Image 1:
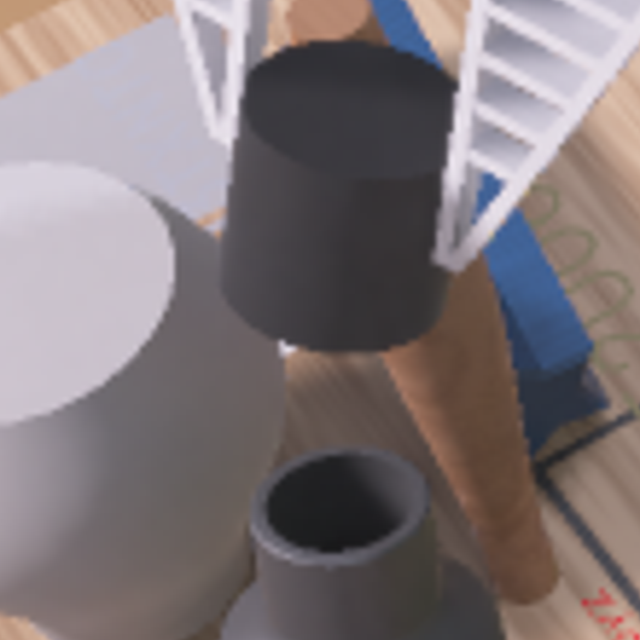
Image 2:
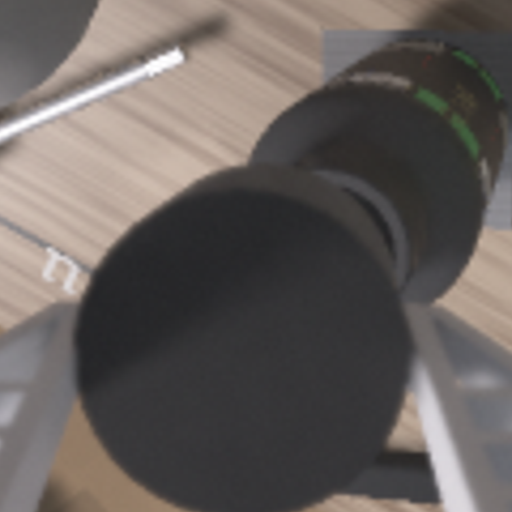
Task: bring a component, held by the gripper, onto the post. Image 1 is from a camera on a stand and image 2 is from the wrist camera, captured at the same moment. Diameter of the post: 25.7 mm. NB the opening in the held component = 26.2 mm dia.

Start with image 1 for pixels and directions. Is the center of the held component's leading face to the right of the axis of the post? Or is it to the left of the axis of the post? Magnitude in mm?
Right, 3.5 mm
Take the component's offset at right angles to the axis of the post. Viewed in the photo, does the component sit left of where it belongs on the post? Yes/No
No
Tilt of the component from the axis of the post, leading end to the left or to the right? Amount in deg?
Left, 13 degrees
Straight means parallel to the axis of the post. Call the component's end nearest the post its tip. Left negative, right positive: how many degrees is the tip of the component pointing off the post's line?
-13°
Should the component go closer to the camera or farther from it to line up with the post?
Closer
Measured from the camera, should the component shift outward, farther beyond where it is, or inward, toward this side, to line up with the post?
Inward
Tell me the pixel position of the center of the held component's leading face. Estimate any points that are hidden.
[333, 284]
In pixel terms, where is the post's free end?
[340, 502]
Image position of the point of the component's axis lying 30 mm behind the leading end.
[359, 114]
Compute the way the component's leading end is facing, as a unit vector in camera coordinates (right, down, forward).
[-0.27, 0.76, 0.60]
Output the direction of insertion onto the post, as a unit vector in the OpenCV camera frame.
[-0.06, 0.75, 0.66]
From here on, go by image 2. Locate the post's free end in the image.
[324, 252]
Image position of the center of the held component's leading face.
[263, 295]
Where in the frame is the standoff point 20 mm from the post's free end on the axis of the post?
[294, 293]
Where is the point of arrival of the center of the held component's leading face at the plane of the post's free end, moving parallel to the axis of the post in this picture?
[326, 218]
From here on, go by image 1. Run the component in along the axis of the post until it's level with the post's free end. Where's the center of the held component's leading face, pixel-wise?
[362, 480]
